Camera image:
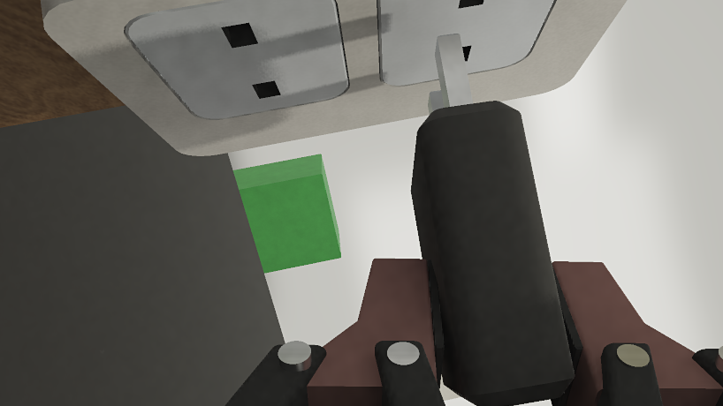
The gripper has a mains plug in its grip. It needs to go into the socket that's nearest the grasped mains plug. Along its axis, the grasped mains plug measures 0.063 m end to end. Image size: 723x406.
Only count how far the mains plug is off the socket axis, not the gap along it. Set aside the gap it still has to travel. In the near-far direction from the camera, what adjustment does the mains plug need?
Move it nearer the camera.
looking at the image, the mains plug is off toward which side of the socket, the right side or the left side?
the left side
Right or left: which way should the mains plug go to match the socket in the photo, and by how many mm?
Right, 6.5 mm
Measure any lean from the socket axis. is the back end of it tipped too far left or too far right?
left
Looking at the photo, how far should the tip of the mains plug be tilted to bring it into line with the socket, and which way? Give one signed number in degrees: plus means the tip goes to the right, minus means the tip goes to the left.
-2.3°
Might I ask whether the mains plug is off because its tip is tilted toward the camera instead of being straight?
No
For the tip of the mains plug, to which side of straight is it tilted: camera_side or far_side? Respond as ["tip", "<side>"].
["tip", "far_side"]
